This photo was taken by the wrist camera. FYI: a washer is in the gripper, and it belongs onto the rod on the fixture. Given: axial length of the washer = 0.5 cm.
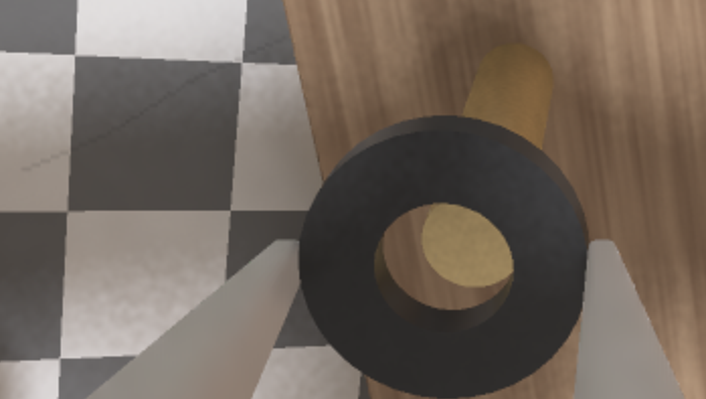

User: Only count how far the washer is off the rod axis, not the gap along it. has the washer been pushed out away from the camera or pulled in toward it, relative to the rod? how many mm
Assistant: pulled in toward the camera, 8.5 mm
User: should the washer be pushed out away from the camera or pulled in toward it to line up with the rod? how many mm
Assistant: pushed out away from the camera, 8.5 mm
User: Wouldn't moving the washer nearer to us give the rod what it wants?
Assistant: No
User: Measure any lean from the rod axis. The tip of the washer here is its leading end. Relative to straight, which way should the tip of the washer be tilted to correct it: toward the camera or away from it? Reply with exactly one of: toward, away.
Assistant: toward
